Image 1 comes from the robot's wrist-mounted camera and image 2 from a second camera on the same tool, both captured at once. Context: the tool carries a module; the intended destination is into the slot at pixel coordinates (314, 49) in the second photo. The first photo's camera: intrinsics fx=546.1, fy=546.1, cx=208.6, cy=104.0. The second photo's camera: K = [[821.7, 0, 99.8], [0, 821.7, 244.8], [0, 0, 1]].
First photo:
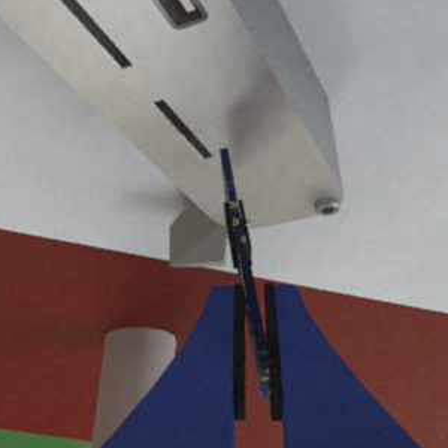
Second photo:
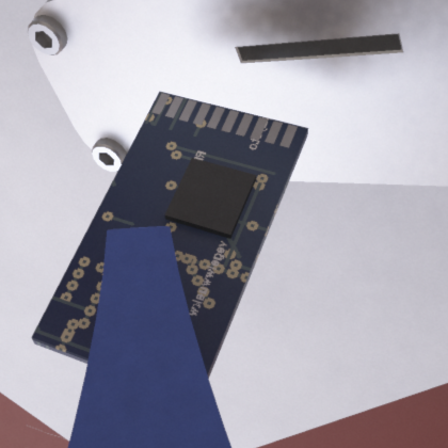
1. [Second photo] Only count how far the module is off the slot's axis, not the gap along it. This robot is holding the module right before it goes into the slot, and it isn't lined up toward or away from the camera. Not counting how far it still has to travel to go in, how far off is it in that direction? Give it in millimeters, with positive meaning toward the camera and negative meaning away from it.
-10.5 mm
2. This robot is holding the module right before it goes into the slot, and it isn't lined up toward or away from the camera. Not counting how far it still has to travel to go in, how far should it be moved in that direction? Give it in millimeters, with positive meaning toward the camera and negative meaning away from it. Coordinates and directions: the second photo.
+10.5 mm
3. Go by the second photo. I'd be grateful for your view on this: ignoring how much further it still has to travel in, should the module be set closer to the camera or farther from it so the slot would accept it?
closer
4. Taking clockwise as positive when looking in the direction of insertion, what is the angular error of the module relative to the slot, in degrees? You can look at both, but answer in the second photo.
22°
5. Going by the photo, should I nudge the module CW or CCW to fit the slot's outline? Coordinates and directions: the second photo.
Nudge it 22° CCW.
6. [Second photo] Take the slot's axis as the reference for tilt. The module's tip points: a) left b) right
a
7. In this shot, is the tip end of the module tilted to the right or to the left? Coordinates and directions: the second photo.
It's tilted to the left.
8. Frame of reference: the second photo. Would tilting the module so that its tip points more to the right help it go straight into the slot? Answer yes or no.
yes
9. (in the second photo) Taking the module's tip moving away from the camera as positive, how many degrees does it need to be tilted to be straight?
7°
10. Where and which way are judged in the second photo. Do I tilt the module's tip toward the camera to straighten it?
No.
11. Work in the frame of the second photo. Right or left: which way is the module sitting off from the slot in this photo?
left
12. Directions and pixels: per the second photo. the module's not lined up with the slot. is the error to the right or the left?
to the left
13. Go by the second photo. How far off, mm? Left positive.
4.9 mm
